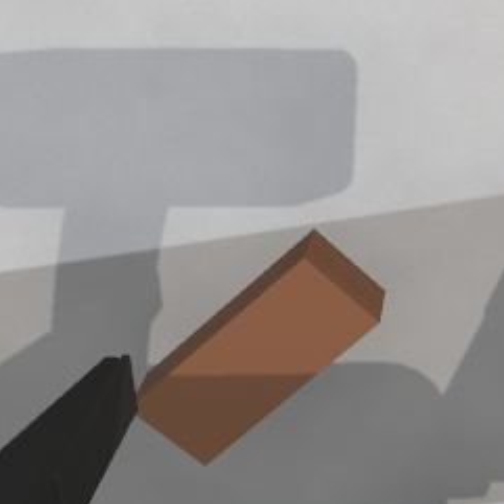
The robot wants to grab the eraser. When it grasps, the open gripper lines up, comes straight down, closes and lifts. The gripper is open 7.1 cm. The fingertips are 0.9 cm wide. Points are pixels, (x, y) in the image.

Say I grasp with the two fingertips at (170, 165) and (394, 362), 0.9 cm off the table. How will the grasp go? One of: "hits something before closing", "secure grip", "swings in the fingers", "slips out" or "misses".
secure grip
